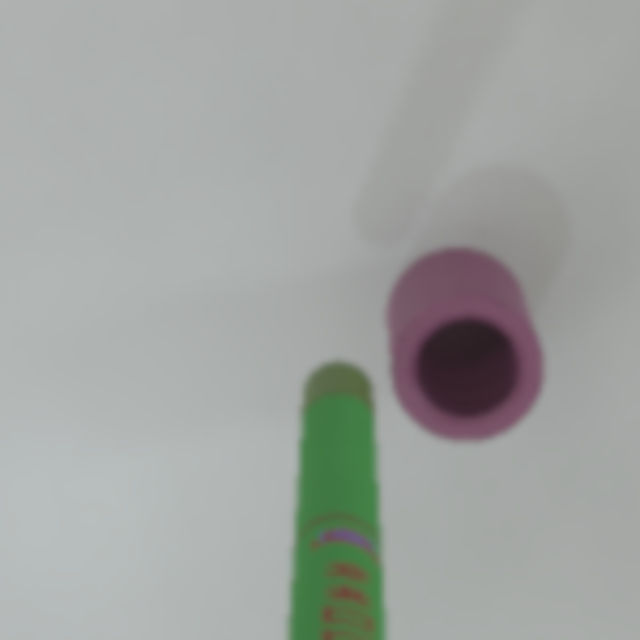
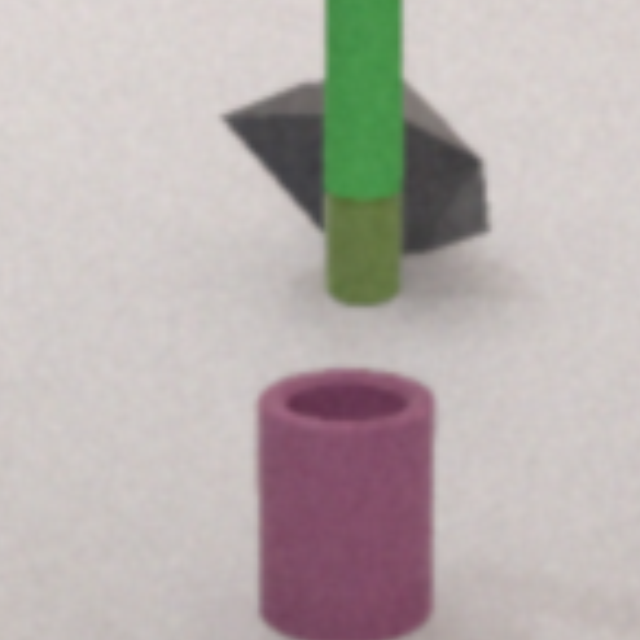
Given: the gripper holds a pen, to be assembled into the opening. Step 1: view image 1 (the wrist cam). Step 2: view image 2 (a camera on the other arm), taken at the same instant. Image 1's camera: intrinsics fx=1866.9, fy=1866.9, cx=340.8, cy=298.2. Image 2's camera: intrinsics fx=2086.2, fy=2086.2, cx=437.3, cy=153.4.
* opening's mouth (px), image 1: (468,371)
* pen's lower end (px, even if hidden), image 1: (338,392)
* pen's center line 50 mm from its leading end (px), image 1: (337,538)
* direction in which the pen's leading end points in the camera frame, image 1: [0.00, -0.28, 0.96]
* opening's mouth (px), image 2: (346,396)
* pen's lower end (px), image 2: (363,298)
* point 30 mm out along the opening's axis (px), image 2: (346,157)
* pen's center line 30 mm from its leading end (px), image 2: (364,70)
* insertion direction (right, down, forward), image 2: [-0.01, 0.97, 0.23]
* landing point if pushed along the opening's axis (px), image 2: (363,348)
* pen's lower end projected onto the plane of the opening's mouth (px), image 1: (338,376)

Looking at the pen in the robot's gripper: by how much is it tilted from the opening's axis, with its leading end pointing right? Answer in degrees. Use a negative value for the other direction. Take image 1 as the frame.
0
